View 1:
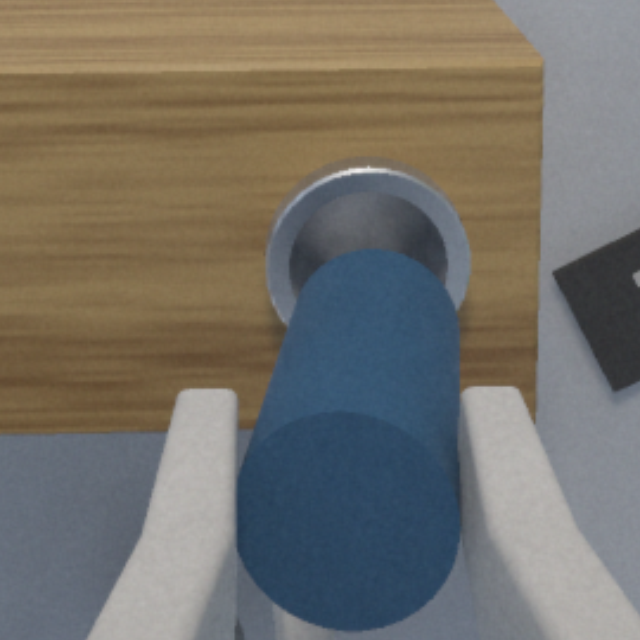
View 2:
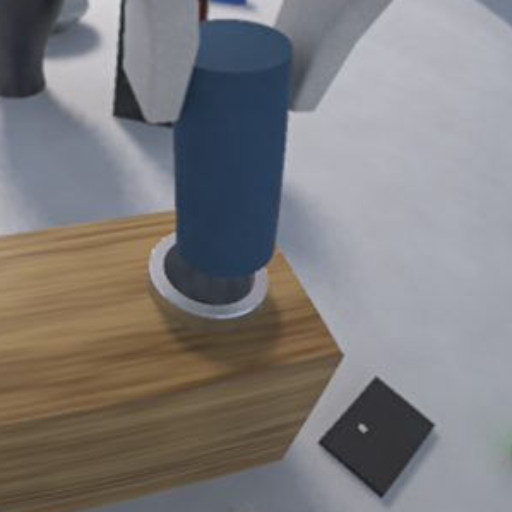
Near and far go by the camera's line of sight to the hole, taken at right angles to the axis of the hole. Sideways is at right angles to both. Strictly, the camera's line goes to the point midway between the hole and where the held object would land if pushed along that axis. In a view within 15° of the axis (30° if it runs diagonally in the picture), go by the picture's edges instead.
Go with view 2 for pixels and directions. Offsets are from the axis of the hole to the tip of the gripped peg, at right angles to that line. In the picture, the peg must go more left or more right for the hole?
More left

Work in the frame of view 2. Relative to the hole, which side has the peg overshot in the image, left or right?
Right

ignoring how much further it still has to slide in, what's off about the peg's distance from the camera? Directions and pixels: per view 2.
it's too close

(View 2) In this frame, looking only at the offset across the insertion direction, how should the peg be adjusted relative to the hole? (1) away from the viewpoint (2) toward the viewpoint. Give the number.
1

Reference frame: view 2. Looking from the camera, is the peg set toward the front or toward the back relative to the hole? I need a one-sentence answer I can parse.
It is set toward the front.

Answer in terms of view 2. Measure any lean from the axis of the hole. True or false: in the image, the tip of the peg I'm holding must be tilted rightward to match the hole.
False

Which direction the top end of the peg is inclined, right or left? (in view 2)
It is inclined to the left.

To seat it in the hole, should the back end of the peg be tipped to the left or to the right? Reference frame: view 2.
right
